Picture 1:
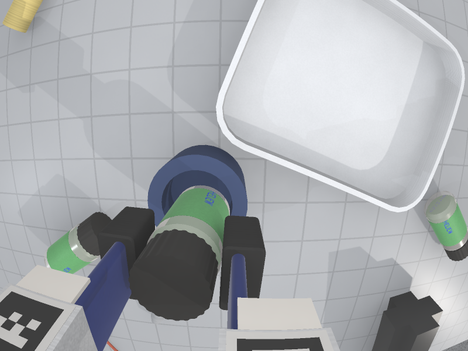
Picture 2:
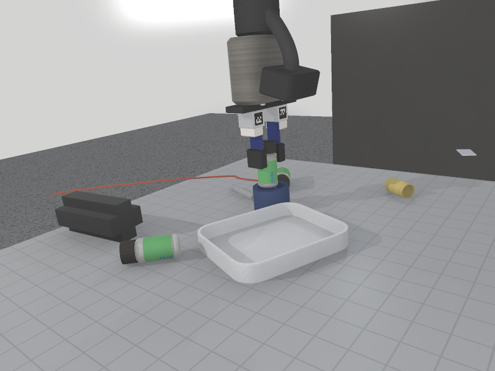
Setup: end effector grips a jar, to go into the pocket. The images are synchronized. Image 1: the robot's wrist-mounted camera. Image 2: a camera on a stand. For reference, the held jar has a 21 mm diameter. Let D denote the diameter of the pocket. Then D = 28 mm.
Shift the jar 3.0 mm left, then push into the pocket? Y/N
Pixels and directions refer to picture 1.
No. Tilt the jar's rear end 3° right and 2° closer to the camera, pivoting on its leading end. Then make that move, and slide it straight in.
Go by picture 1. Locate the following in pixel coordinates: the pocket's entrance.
[196, 205]
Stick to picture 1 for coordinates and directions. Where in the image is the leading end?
[203, 209]
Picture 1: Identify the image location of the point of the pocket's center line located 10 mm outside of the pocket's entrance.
[192, 215]
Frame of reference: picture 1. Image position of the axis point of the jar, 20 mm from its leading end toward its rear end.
[192, 233]
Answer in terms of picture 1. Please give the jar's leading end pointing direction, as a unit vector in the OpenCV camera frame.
[0.06, -0.27, 0.96]
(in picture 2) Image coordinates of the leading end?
[268, 185]
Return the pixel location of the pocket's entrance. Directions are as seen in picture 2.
[270, 186]
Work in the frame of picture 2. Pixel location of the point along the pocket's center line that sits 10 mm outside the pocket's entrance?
[270, 177]
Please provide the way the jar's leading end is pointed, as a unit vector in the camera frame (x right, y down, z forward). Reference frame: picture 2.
[0.06, 0.97, 0.25]
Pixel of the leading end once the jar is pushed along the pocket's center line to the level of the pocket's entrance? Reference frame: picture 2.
[268, 186]
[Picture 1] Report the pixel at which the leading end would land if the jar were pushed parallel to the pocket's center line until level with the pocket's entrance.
[203, 208]
